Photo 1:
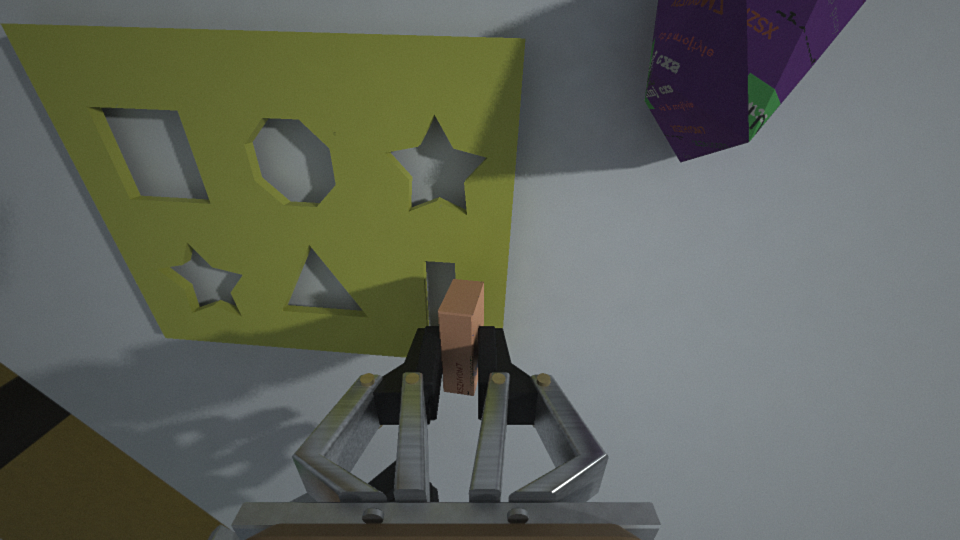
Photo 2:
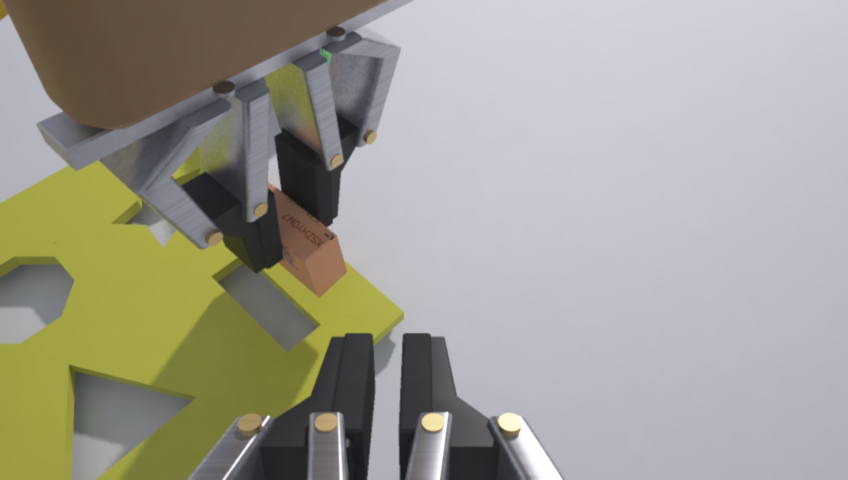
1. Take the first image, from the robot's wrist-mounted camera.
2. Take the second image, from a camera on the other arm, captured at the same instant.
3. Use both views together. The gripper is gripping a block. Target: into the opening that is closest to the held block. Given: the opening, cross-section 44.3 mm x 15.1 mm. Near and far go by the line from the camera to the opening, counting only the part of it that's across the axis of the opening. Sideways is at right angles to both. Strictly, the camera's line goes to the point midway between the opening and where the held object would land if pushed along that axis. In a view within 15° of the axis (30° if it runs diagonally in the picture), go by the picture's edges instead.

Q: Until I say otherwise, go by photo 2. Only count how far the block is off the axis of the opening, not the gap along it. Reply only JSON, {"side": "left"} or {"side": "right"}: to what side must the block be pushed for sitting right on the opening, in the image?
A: {"side": "left"}
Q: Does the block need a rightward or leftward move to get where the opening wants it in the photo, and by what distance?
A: Leftward, 14.2 mm
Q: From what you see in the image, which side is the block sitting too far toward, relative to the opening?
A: The right
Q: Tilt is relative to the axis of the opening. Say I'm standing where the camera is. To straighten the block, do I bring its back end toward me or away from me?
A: Away
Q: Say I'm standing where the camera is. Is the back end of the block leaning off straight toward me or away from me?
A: Toward
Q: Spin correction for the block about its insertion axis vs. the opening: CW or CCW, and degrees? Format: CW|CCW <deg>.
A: CW 2
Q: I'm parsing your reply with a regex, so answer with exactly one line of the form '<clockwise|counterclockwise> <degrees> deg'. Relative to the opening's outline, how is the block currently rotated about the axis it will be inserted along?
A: counterclockwise 2 deg
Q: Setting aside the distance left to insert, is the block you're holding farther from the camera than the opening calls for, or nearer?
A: Farther
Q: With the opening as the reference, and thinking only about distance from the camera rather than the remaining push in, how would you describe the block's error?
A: Further from the camera than the target
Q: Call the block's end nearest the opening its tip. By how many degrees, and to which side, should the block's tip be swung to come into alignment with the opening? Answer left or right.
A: 5 degrees, left
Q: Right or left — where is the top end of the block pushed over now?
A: It is pushed over to the left.
